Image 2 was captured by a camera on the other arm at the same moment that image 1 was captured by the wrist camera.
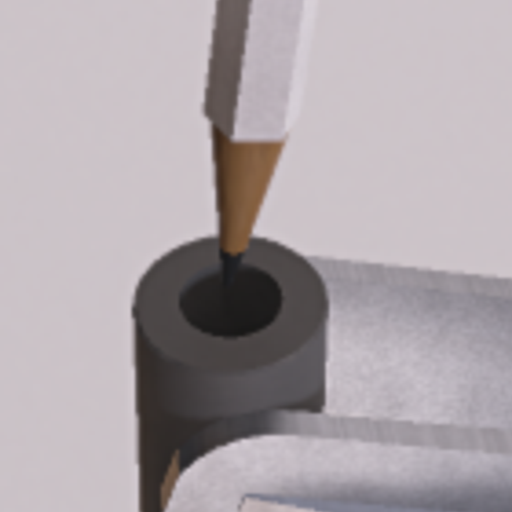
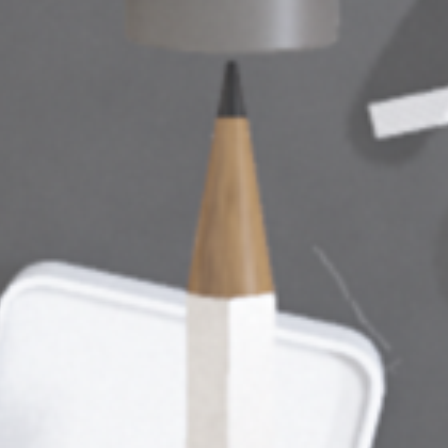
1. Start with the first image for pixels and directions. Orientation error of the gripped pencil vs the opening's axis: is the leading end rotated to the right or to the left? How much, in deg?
left, 6.1 degrees
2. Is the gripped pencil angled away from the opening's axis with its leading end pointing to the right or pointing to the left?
left
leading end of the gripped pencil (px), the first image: (227, 284)
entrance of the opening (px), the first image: (230, 299)
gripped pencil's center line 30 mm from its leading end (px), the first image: (258, 66)
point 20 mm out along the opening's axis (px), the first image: (231, 159)
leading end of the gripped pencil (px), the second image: (231, 60)
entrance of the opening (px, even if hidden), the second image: (231, 38)
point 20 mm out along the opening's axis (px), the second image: (228, 226)
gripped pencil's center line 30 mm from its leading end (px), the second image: (229, 349)
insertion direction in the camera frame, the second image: [0.02, -1.00, -0.07]
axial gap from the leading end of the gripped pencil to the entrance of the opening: 2.4 mm
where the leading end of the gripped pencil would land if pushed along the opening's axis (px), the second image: (232, 38)
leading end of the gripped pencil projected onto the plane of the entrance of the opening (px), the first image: (227, 300)
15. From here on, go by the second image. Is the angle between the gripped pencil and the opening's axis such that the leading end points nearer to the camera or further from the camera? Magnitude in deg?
further, 6.1 degrees
